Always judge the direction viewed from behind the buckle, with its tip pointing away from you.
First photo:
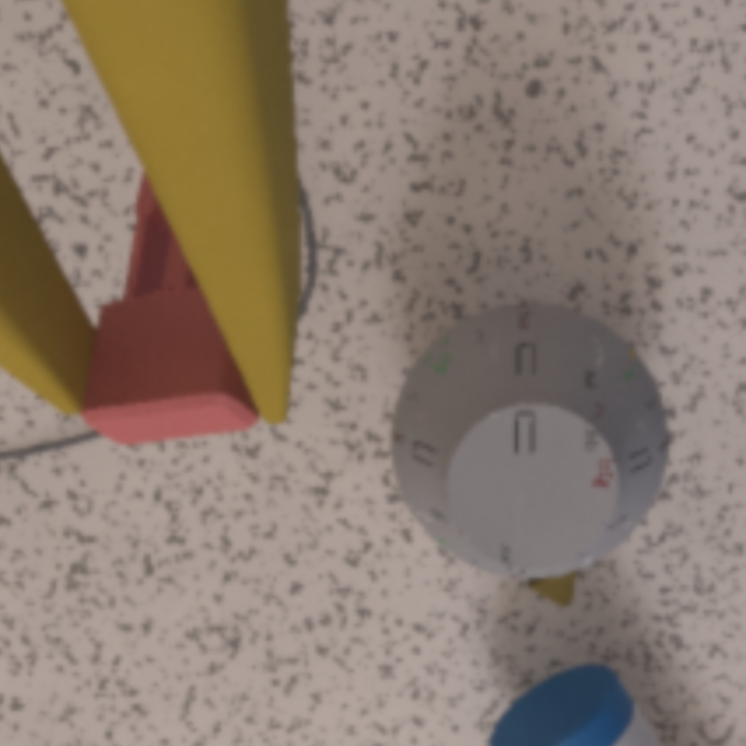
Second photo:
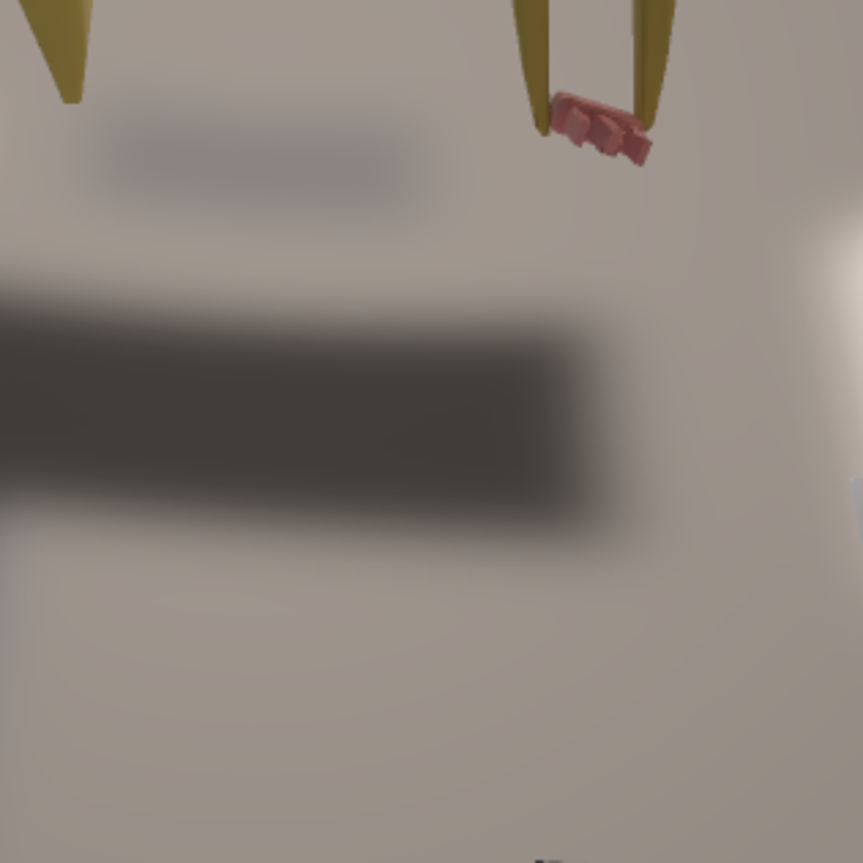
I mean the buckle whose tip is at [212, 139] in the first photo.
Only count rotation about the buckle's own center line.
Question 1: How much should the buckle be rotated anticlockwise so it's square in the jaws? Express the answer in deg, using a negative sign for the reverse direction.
-21
